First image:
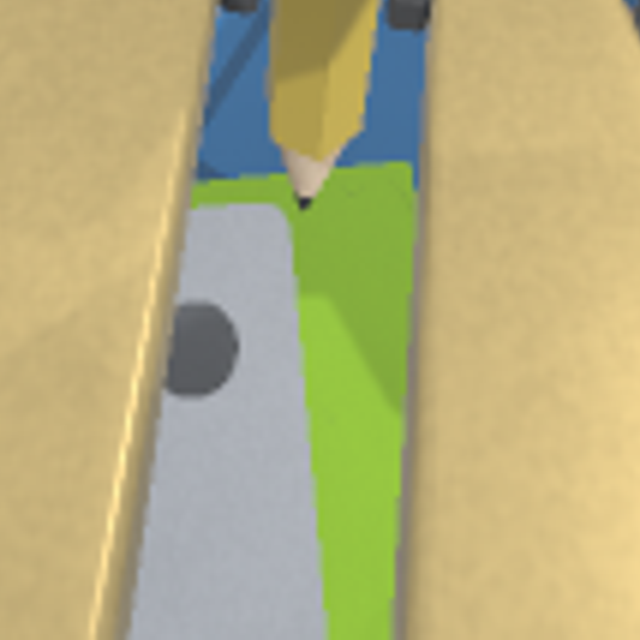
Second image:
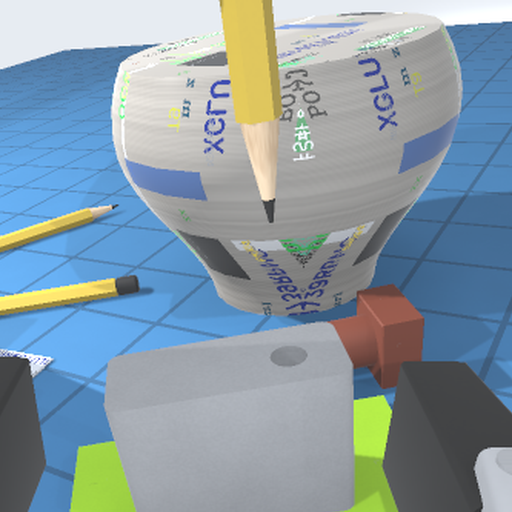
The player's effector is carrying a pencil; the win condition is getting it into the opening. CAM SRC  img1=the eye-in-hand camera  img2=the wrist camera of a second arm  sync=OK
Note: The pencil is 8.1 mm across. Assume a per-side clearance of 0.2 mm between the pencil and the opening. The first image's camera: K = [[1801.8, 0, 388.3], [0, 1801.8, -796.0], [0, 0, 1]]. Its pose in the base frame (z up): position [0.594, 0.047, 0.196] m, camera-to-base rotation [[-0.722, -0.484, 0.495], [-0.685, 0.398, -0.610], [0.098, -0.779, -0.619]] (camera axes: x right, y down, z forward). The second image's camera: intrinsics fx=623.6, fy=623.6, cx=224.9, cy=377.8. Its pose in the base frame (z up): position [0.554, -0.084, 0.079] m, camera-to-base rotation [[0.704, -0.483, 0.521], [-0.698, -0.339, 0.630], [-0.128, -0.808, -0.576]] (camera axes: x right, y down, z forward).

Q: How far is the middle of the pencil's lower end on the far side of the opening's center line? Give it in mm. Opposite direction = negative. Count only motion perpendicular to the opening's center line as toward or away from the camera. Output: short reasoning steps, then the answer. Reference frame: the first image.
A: The first image: bottom at (303, 205), opening at (194, 349)
The second image: bottom at (271, 222), opening at (288, 356)
Let g be the gap along the axis, d the offset away from the first image's camera, and s the offset to the right in the first image
s ≈ 8.3 mm
In the first image it looks 10.6 mm out along the axis: 0.33 g + 0.94 d - 0.06 s = 10.6
In the second image it looks 25.0 mm out along the axis: 0.83 g - 0.03 d - 0.56 s = 25.0
Solving: g = 35.7 mm, d = -0.7 mm
Answer: -0.7

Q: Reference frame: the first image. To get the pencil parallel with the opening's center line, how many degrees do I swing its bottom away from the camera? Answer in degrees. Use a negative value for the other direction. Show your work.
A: If it were straight, the pencil would be seen about 23° from end-on
It's seen about 21° from end-on
Its top leans 23 - 21 = 2° towards the camera, so its bottom points away from the camera
Answer: -2
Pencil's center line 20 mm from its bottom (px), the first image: (314, 99)
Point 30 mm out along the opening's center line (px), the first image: (205, 215)
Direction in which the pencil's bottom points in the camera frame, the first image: [-0.07, 0.77, 0.64]
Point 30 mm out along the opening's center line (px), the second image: (278, 232)
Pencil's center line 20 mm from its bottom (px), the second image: (258, 108)
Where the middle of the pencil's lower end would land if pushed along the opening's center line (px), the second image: (285, 377)
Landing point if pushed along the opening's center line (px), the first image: (278, 365)

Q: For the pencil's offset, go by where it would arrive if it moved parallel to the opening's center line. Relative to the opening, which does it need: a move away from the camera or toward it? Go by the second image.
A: away
